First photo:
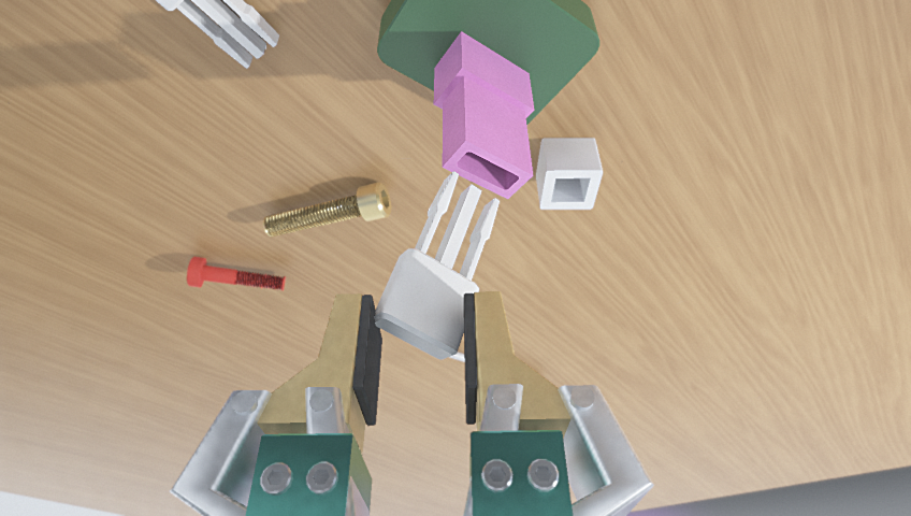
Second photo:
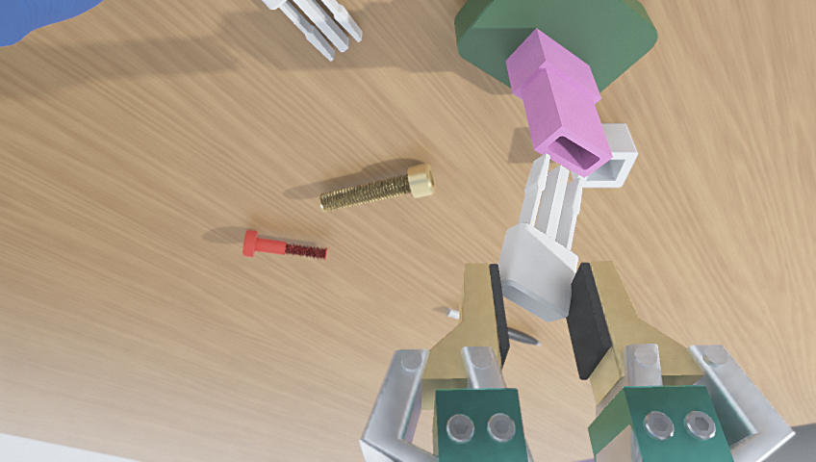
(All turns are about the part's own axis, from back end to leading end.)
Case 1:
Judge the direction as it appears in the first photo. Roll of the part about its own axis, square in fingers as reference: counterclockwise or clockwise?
Clockwise
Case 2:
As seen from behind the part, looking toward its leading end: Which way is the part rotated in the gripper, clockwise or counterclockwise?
Clockwise
